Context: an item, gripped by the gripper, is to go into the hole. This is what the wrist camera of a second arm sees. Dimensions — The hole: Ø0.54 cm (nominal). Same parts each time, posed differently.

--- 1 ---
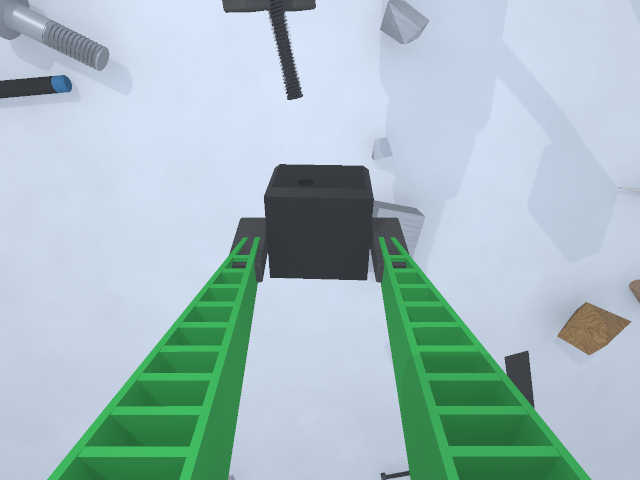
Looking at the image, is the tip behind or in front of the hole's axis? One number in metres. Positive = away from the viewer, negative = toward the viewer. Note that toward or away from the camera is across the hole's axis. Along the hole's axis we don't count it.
0.0050
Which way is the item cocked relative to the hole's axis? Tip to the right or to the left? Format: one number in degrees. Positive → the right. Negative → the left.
11
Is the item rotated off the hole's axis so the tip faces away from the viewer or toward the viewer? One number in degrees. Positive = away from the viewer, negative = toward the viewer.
-5

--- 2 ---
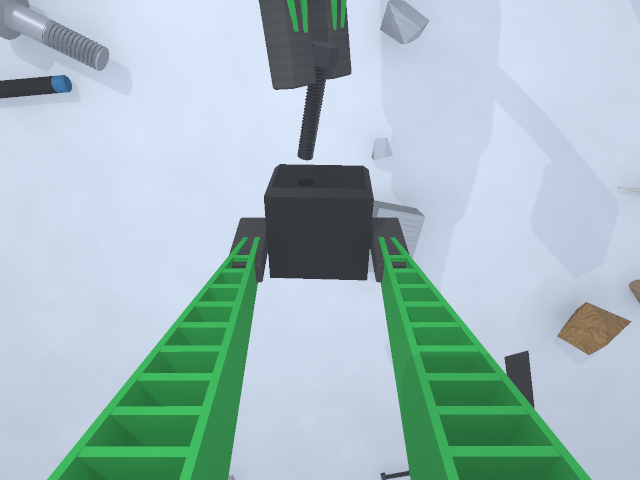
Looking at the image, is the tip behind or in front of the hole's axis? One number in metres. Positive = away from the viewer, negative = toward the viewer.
0.0033
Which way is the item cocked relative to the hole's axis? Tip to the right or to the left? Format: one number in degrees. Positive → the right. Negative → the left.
-9
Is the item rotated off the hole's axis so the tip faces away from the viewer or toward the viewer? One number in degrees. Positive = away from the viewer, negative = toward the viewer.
7

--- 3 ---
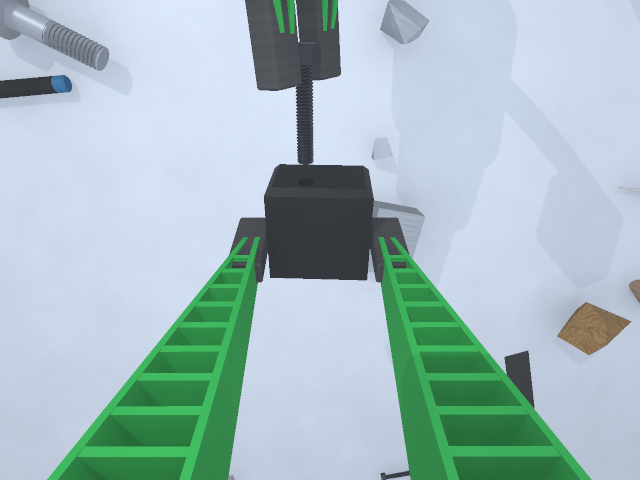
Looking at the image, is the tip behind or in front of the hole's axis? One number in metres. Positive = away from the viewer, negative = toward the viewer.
0.0000
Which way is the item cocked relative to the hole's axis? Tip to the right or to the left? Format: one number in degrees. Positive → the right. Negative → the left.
0
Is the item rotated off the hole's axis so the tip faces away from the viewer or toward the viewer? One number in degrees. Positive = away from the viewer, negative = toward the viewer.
0

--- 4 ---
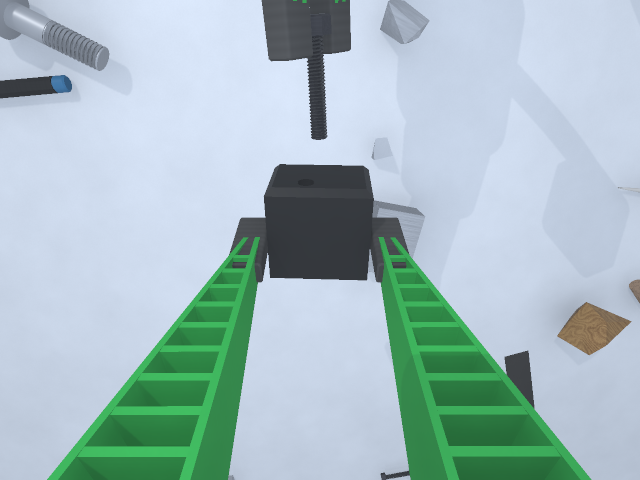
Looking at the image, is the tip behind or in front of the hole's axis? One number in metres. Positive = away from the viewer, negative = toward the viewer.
0.0031
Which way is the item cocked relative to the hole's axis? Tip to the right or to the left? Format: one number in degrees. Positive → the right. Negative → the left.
3
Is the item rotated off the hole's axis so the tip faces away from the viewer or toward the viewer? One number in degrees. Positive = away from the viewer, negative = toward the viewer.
0
